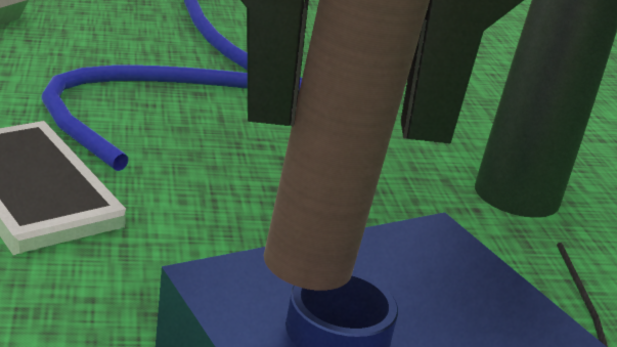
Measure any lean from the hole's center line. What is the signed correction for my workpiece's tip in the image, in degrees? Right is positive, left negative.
3°

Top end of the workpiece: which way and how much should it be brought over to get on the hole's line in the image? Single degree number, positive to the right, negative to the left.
-3°

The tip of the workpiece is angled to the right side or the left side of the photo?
It is angled to the left side.

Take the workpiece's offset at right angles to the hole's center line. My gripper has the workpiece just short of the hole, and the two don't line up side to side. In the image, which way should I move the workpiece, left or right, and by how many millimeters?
Right, 10 mm

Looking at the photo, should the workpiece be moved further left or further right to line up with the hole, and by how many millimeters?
Further right, 10 mm

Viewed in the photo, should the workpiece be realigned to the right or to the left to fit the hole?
Right
